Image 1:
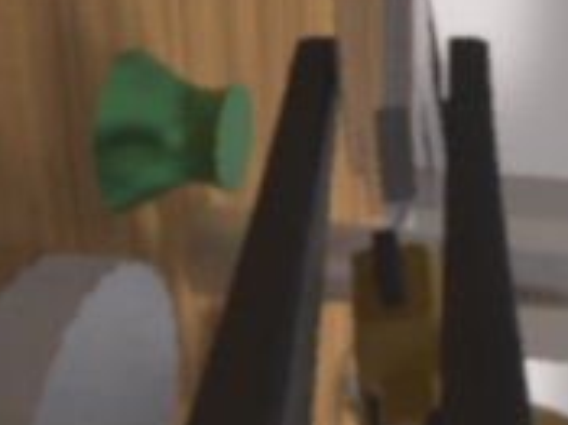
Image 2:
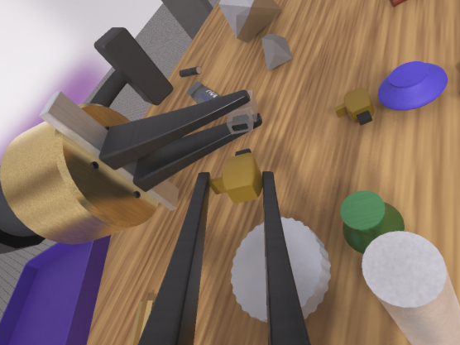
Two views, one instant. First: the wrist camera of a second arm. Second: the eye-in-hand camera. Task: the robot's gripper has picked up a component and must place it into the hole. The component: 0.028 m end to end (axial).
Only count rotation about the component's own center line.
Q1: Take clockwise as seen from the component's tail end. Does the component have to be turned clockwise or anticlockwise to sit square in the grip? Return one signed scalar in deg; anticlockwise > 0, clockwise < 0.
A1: -18
